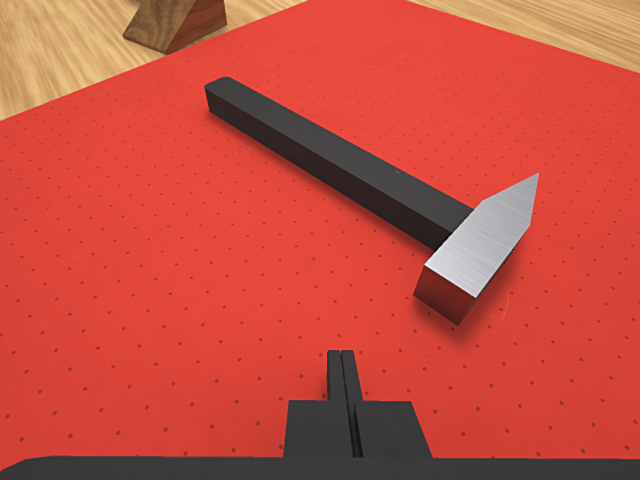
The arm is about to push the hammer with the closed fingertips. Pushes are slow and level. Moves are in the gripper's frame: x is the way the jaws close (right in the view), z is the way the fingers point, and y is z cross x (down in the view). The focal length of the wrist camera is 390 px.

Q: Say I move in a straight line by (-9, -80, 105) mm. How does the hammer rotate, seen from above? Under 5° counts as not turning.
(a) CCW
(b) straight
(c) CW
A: c

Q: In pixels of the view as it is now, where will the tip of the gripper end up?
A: (315, 138)

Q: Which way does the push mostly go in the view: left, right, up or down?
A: up

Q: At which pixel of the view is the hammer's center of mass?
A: (457, 232)

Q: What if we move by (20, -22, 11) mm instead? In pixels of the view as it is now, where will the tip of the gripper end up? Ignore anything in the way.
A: (395, 295)

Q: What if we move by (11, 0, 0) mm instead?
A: (371, 365)

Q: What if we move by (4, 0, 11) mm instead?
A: (348, 348)
